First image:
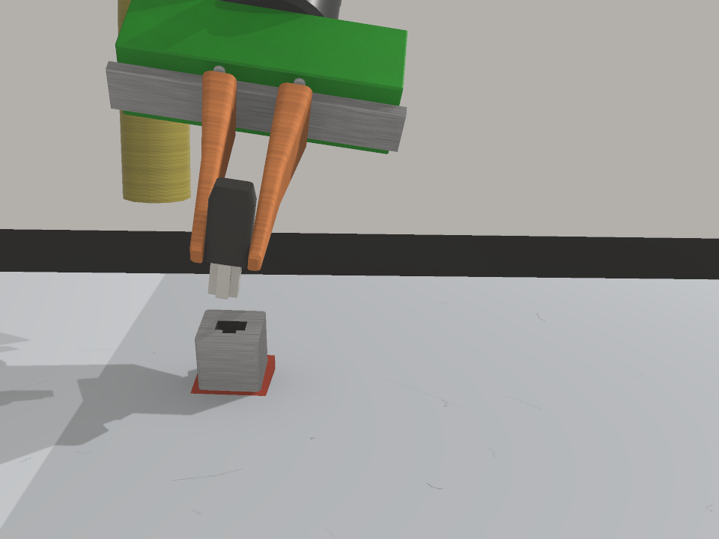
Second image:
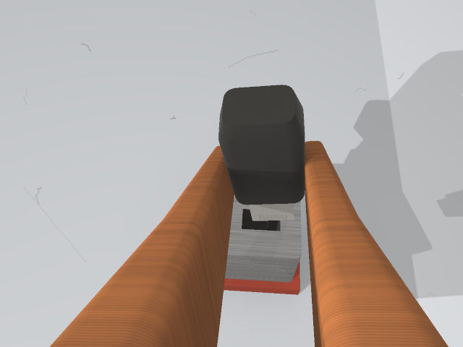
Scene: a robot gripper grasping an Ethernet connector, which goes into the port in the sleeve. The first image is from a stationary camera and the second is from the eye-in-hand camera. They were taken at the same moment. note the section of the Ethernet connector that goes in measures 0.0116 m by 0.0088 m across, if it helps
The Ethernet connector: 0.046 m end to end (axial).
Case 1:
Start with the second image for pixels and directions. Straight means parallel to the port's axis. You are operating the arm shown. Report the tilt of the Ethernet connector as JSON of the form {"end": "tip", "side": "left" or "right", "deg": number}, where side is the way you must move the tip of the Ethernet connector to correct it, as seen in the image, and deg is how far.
{"end": "tip", "side": "left", "deg": 8}
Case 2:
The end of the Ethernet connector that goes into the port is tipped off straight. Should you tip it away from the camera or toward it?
toward
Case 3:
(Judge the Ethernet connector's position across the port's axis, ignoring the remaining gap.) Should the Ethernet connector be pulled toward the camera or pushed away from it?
pushed
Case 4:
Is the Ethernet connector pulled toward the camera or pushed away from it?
pulled
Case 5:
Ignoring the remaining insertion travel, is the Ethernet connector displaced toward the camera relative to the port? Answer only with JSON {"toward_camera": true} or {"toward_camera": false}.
{"toward_camera": true}
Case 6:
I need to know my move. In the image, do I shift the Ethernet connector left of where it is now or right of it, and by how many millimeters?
Left of it, 3.1 mm
